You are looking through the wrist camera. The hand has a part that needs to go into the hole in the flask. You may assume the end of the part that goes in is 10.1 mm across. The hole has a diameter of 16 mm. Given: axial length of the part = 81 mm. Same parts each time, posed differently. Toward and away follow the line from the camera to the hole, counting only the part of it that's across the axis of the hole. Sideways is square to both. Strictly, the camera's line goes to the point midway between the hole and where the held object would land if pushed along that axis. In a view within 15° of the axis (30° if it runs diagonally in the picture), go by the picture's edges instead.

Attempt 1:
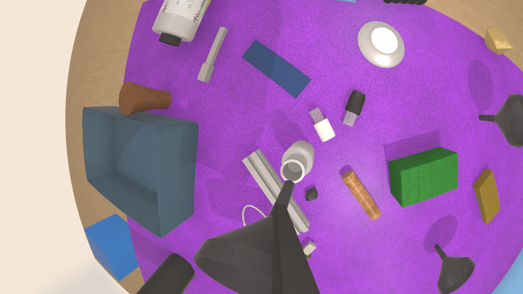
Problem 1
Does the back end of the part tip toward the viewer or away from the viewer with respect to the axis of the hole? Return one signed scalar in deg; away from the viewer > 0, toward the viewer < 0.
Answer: 22
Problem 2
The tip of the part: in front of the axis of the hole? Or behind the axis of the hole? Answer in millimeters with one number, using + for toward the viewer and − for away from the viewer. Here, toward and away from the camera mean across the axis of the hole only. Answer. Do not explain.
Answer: -6
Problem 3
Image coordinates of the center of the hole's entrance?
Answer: [292, 171]

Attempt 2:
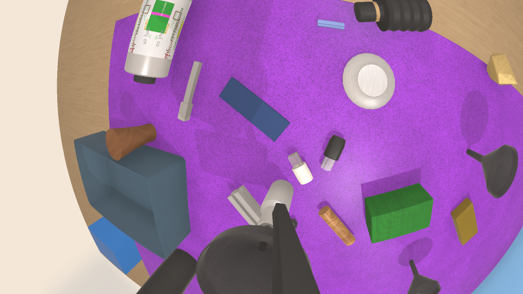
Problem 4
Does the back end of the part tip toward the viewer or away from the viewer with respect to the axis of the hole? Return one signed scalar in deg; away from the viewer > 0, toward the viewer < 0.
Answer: -21
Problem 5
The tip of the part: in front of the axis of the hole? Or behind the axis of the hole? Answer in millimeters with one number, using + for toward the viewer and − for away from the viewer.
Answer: 9
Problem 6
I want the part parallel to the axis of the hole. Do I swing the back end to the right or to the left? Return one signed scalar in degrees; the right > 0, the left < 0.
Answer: -3
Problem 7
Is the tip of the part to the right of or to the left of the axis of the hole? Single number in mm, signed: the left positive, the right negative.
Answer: 0
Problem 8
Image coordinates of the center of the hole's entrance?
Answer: [267, 229]

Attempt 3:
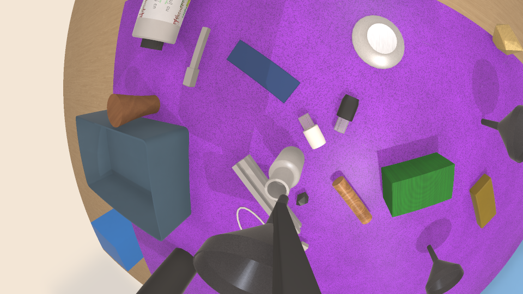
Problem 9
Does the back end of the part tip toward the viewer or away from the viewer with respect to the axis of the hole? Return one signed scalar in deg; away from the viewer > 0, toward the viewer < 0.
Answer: 5
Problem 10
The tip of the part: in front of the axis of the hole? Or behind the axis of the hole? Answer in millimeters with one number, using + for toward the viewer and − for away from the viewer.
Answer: -3
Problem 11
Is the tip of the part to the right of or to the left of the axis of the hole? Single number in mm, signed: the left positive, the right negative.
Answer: -8
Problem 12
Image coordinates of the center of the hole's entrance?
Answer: [276, 190]

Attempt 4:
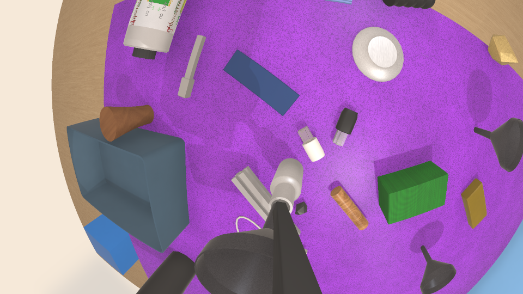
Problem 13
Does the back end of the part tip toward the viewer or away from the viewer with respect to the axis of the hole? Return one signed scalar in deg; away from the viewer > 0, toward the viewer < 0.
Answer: -3
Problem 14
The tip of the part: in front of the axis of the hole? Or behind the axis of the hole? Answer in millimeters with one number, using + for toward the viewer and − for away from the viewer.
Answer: 0
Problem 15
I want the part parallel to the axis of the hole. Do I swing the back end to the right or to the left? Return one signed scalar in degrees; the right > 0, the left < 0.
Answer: 0
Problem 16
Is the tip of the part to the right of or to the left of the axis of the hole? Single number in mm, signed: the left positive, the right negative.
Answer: 3
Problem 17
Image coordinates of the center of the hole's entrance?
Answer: [280, 207]

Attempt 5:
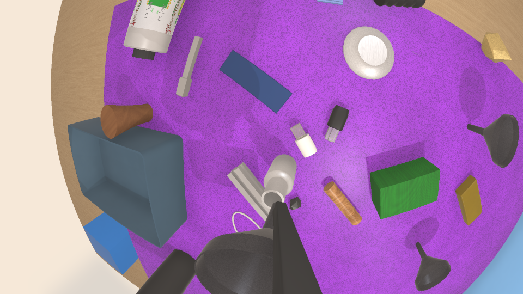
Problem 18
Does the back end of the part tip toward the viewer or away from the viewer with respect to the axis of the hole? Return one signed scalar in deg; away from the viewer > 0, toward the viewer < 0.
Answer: -2
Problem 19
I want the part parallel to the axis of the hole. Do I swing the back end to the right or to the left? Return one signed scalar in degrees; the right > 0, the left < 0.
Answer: 0
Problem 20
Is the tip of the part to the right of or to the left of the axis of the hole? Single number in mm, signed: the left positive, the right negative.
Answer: -5
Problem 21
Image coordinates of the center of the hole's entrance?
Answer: [272, 200]

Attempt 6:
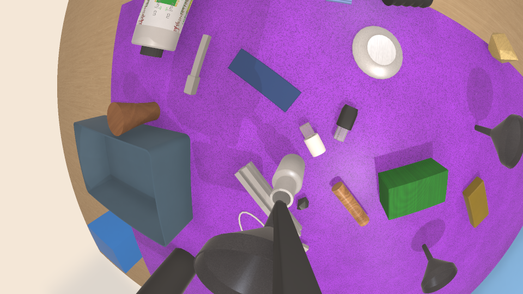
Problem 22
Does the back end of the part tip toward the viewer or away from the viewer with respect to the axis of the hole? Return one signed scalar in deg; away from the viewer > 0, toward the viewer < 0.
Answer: 0
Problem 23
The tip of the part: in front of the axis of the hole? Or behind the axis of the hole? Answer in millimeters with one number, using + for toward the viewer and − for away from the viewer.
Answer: 0
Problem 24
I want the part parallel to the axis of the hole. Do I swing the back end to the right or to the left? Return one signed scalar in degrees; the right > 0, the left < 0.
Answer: 0
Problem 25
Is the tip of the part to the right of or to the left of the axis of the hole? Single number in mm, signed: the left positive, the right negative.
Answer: 0
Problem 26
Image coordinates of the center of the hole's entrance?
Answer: [281, 199]

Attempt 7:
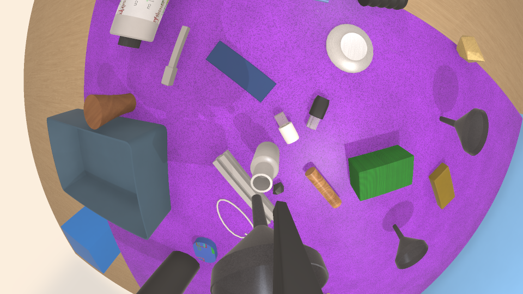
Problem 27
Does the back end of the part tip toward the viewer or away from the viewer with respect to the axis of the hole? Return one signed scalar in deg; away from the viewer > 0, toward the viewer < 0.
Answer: 1
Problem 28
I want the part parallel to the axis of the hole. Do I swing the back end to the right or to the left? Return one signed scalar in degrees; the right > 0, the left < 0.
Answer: -12
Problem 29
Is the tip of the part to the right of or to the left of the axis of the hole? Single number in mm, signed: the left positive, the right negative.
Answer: 2
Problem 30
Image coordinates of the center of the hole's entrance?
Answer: [261, 183]
